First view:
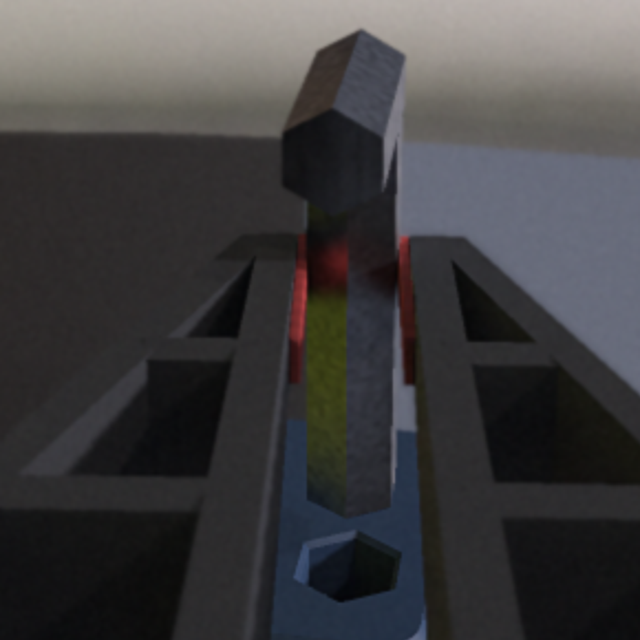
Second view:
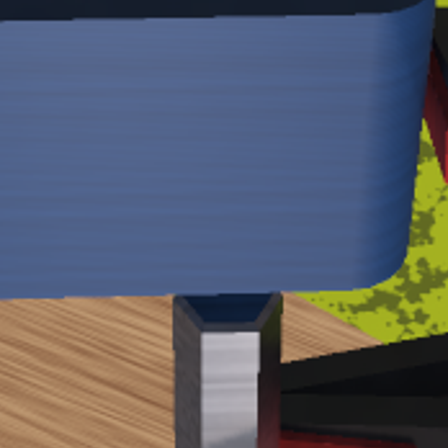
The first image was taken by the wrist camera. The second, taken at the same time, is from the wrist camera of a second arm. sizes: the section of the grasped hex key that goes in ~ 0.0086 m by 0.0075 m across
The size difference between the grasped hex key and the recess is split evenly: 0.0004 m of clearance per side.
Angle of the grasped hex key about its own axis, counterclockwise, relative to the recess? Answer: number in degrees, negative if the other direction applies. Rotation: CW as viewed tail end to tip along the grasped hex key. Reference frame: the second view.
+1

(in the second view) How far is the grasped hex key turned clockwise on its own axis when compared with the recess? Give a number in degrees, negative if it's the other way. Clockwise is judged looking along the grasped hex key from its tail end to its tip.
-1

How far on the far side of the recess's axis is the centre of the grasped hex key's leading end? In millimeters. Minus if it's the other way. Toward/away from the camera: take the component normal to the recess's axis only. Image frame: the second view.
0

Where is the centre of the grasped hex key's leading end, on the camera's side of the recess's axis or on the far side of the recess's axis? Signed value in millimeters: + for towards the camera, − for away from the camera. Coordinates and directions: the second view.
0

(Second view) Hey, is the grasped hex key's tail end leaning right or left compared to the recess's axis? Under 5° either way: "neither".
neither

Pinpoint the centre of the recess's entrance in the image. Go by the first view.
(348, 565)

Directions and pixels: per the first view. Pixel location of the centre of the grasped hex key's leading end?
(351, 493)

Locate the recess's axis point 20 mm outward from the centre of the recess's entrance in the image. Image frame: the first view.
(350, 373)

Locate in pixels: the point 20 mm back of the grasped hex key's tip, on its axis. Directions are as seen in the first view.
(353, 298)

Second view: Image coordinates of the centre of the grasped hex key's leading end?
(227, 291)

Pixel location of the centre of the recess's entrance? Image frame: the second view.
(239, 220)

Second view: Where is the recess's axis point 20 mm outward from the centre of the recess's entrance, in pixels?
(231, 403)

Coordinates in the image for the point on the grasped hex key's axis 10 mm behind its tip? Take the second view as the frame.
(227, 381)

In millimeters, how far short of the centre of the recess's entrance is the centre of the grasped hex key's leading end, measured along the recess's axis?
7 mm

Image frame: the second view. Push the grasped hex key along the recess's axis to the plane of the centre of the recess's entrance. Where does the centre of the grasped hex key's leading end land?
(230, 222)

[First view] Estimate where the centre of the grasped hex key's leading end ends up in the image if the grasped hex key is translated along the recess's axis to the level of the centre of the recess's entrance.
(351, 560)

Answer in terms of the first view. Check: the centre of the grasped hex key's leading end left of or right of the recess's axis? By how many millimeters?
0 mm

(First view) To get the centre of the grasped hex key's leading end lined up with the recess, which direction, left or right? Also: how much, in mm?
0 mm
